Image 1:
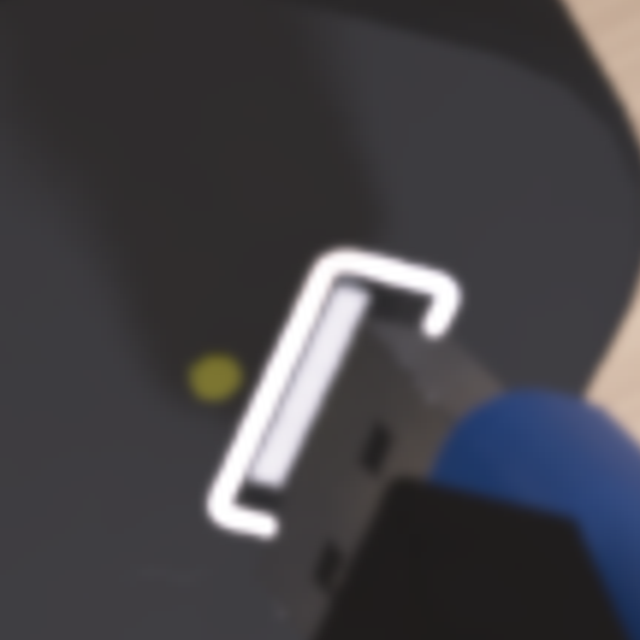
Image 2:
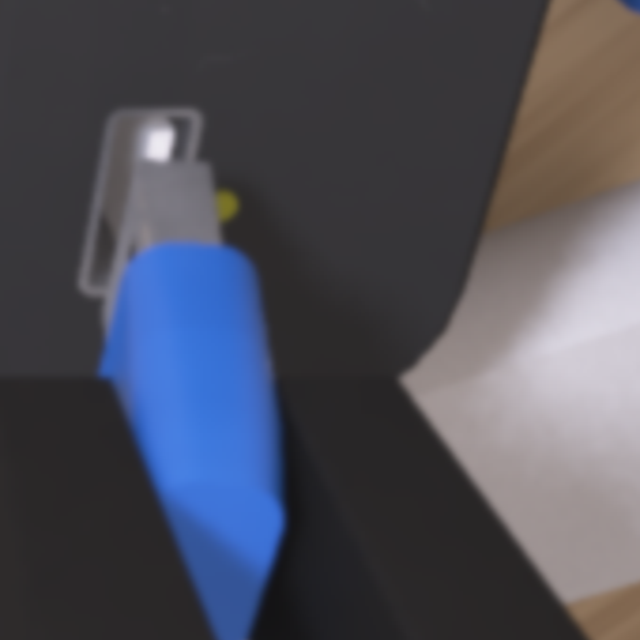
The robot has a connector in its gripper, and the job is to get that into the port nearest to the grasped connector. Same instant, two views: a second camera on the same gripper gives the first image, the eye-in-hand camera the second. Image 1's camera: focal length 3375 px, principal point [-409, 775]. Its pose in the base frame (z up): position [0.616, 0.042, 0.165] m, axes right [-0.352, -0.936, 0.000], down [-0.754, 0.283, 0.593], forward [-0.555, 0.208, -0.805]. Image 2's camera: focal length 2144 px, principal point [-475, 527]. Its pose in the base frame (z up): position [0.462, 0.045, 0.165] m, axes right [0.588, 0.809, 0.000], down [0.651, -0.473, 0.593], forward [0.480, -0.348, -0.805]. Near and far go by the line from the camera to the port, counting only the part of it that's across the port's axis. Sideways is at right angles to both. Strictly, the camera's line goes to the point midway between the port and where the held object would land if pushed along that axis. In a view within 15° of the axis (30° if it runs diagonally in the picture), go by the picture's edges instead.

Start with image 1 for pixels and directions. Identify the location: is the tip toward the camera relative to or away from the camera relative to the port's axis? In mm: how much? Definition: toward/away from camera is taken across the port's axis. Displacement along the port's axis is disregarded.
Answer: Toward, 0.1 mm
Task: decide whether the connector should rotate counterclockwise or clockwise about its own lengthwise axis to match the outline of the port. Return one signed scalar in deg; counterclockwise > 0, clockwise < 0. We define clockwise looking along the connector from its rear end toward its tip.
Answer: 0
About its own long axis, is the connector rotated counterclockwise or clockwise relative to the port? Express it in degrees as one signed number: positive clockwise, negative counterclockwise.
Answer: 0
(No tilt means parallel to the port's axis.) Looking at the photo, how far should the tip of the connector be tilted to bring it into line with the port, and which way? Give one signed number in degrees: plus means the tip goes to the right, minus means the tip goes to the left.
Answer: 11°
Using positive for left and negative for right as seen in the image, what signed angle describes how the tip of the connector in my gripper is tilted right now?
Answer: 11°
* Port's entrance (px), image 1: [331, 402]
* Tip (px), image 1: [349, 455]
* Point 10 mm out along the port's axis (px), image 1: [375, 527]
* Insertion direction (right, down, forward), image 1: [0.00, -0.59, 0.81]
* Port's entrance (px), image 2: [138, 204]
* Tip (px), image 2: [155, 238]
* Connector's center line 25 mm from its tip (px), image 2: [182, 507]
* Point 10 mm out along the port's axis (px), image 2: [176, 281]
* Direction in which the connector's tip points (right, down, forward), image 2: [0.15, -0.68, 0.72]
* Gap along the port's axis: 4.5 mm
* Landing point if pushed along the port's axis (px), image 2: [139, 205]
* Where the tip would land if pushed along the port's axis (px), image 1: [330, 401]
